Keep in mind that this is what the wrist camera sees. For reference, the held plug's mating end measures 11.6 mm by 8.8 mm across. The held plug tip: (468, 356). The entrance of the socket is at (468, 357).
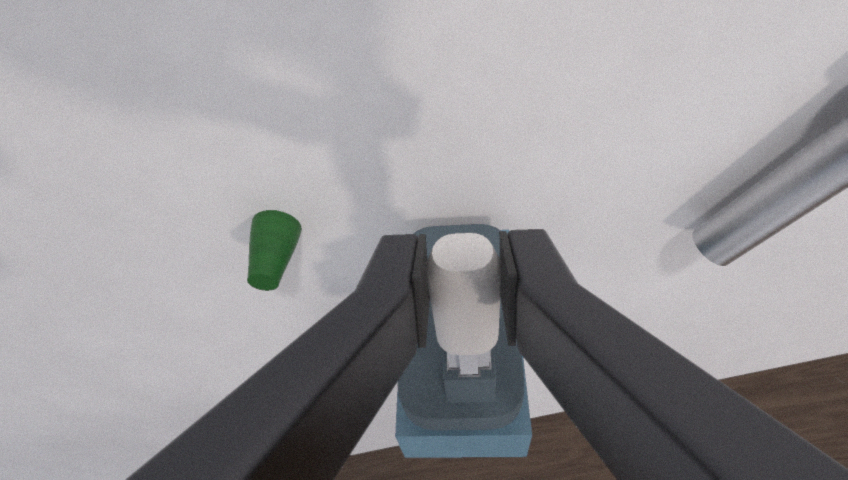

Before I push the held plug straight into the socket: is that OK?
Yes. It's lined up and straight, so guide it straight in.
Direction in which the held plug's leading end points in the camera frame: [0.10, 0.60, 0.79]
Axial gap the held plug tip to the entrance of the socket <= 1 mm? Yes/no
Yes
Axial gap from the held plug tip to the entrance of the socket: 0.0002 m
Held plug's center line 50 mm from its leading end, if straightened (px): (463, 260)
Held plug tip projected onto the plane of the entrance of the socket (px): (468, 357)
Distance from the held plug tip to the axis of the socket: 0.0000 m
